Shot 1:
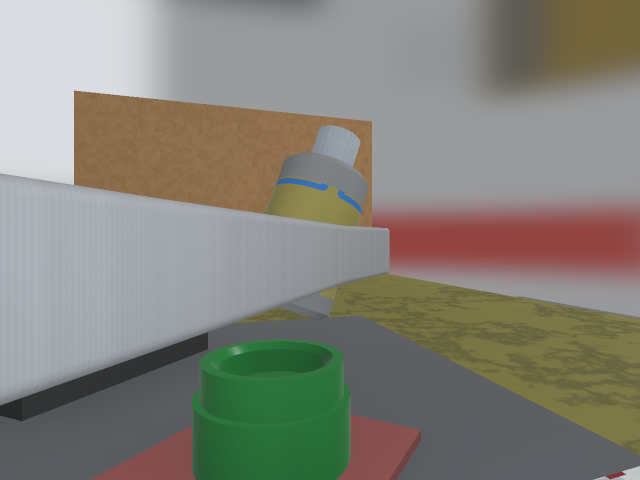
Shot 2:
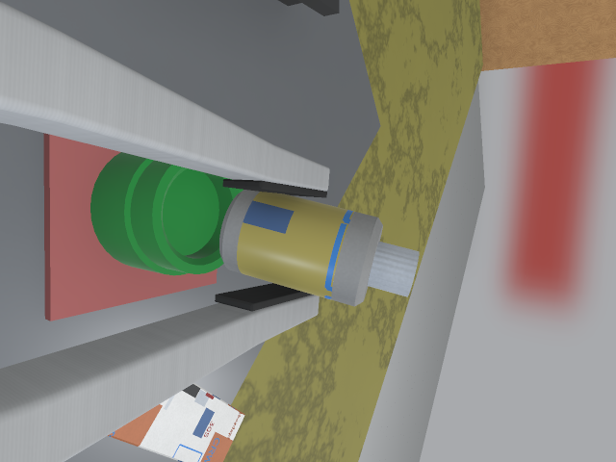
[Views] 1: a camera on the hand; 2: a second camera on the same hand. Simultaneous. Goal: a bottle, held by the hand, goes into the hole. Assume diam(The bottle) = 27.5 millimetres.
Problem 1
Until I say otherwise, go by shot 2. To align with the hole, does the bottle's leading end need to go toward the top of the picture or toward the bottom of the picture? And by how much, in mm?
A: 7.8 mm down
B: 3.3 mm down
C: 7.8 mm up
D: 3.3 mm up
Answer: D
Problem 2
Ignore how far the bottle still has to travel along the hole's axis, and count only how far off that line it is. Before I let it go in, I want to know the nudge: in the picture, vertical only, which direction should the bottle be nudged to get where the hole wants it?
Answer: Up
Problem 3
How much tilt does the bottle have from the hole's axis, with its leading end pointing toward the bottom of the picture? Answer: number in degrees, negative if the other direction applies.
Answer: -8.0
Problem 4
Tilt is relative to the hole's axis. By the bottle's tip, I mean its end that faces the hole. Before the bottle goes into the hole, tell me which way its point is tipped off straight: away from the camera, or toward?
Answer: Toward
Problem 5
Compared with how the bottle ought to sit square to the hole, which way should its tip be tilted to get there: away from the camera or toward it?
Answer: Away from the camera
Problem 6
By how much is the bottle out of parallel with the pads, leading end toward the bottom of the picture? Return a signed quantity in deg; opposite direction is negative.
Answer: -9.2
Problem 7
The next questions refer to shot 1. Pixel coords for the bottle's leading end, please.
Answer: (281, 308)
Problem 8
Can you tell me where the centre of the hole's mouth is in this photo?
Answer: (273, 356)
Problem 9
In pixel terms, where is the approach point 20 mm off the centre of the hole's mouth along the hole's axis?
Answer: (273, 288)
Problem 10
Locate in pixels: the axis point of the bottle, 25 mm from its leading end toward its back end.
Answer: (308, 228)
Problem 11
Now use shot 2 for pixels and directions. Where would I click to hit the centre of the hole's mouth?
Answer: (205, 213)
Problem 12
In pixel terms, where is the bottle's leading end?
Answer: (237, 226)
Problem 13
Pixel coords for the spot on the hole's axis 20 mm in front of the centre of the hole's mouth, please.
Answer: (251, 218)
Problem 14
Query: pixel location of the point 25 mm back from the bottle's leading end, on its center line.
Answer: (311, 246)
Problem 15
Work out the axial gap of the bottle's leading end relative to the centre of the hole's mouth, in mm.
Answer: 14.6
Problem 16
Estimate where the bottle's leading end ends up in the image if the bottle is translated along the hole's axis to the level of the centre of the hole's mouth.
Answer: (204, 222)
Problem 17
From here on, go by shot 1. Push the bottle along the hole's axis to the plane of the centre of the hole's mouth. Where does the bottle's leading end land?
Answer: (281, 358)
